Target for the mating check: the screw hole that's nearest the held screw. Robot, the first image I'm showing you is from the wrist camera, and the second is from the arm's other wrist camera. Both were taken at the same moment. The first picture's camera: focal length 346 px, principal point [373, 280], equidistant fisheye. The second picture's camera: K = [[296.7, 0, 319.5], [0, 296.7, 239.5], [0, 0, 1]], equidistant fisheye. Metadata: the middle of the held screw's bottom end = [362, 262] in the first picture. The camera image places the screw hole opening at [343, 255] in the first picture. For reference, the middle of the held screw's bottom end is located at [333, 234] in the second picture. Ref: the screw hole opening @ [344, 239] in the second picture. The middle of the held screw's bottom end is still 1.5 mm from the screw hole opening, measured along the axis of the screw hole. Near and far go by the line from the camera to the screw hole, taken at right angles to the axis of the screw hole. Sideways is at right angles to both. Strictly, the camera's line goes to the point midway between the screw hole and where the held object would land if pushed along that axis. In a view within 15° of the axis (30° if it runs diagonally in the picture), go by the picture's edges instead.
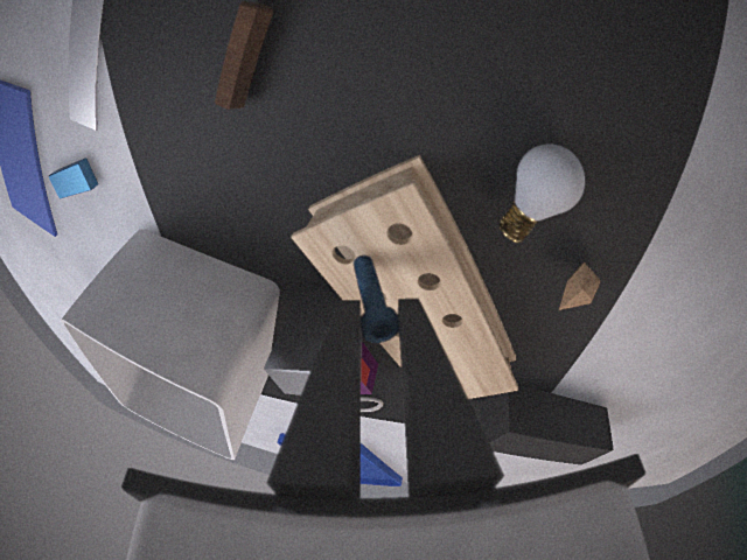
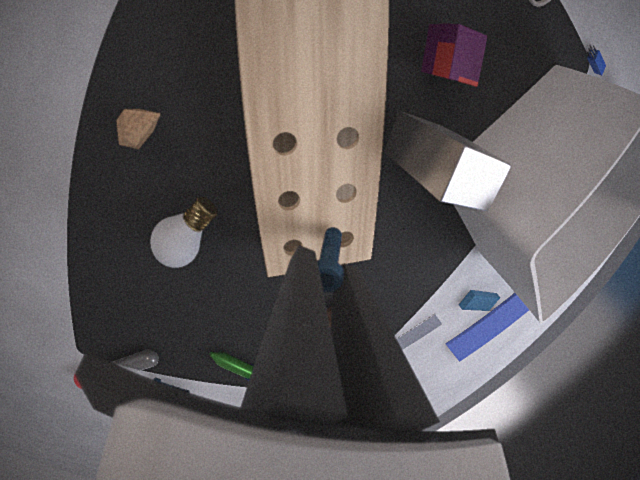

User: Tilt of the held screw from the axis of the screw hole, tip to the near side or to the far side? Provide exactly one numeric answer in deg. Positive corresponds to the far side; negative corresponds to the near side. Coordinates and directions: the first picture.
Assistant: +10

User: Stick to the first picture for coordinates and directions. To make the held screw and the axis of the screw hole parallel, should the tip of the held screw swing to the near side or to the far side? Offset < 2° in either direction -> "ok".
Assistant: near side
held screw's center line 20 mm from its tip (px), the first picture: [372, 297]
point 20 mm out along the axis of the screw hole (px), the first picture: [329, 291]
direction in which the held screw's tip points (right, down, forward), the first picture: [-0.19, -0.64, 0.75]
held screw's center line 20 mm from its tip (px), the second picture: [329, 257]
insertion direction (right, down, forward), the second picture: [-0.24, -0.58, 0.78]
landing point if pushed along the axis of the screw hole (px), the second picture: [332, 232]
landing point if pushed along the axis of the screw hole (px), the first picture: [363, 260]

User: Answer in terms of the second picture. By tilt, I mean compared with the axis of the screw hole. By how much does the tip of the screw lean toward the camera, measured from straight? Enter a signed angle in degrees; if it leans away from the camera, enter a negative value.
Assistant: -16°
